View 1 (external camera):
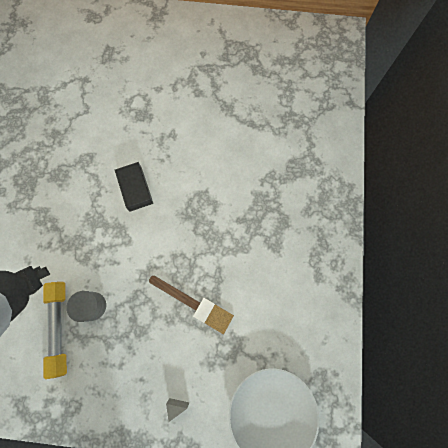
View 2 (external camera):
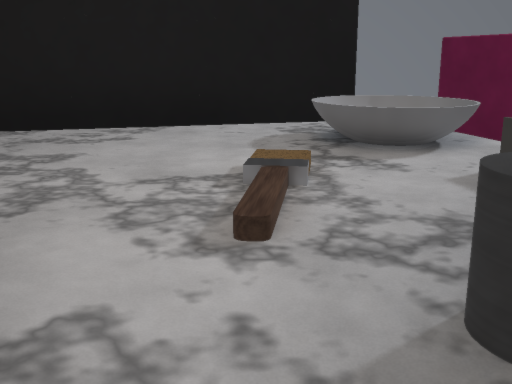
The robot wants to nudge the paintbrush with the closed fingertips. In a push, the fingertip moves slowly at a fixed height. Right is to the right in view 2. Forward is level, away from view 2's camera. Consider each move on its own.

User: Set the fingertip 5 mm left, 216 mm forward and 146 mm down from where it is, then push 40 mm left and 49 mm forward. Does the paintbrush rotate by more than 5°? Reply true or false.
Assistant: false

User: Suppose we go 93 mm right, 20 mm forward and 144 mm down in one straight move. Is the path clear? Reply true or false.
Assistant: false

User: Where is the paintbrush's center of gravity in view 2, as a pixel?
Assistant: (274, 177)
